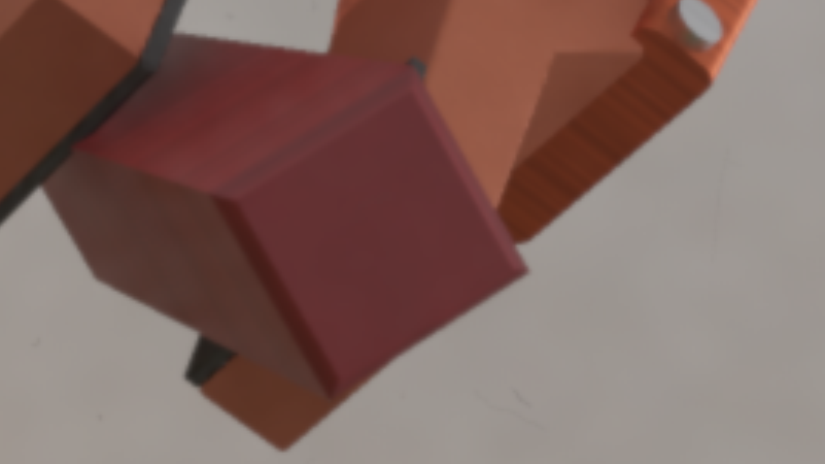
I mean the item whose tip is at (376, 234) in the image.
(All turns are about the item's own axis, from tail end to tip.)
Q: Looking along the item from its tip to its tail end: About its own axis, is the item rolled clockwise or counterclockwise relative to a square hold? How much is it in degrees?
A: clockwise, 23 deg

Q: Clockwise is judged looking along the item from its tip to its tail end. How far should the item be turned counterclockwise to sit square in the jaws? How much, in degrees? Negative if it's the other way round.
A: 23

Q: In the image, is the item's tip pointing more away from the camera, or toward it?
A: toward

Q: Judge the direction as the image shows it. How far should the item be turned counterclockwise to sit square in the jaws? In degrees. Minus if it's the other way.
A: 23

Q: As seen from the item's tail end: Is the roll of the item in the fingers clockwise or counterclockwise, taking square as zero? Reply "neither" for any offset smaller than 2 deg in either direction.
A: counterclockwise
